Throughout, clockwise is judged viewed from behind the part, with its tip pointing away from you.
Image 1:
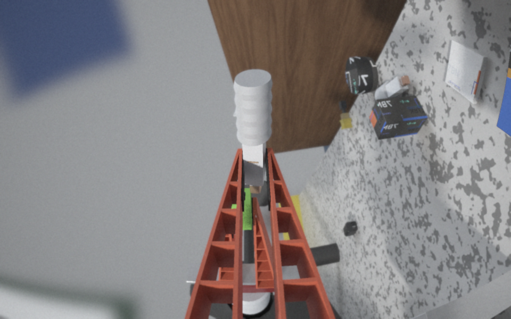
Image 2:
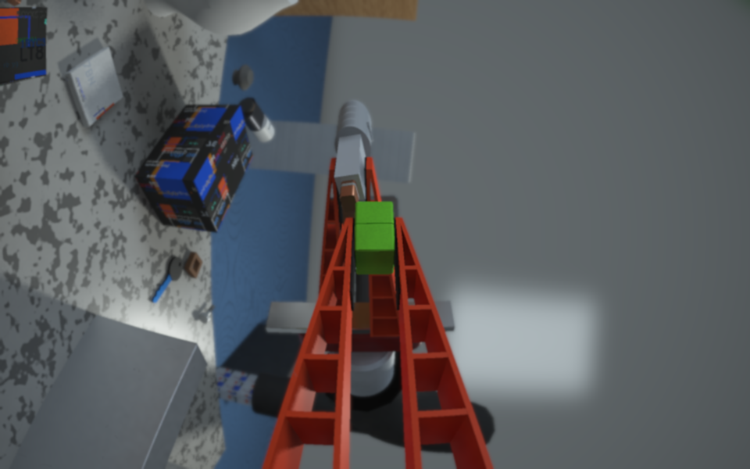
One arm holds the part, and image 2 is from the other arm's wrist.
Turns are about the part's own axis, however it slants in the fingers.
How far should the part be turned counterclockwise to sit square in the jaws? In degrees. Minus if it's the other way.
+9
